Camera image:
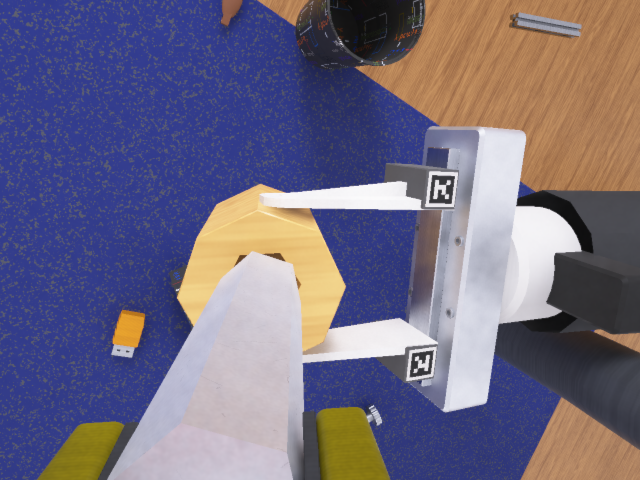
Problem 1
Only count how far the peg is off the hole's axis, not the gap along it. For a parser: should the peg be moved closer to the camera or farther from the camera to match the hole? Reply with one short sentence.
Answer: It should be moved farther from the camera.

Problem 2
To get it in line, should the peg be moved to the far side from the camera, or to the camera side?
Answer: To the far side from the camera, 5 mm.

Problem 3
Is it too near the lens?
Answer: Yes

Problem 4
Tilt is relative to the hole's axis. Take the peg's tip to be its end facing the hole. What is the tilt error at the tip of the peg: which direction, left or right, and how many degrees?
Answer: Right, 3°

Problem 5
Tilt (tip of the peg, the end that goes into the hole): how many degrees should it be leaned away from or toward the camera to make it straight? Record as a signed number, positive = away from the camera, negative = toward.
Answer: -3°

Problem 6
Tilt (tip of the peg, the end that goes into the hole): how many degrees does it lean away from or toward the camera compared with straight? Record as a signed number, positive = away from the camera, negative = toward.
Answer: 3°

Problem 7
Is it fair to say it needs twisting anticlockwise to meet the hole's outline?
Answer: Yes

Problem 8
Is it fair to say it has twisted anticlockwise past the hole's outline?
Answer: No

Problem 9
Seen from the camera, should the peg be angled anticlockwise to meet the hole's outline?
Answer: Yes
